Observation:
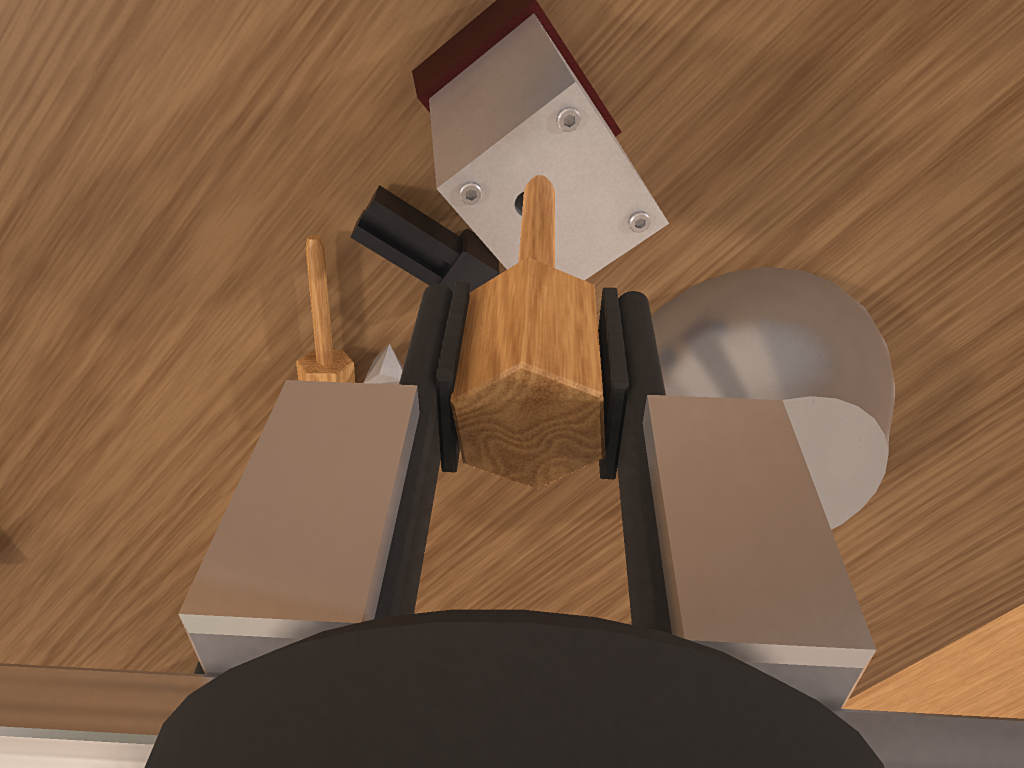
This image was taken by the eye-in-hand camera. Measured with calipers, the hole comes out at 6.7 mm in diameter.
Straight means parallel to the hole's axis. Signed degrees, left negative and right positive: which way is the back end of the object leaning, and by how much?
-8.8°
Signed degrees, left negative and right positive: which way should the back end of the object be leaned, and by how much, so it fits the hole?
+8.8°
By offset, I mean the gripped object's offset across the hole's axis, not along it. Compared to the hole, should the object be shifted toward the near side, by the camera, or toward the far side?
Toward the far side, 12.0 mm.
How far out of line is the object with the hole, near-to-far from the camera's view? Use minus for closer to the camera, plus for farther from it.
-12.0 mm
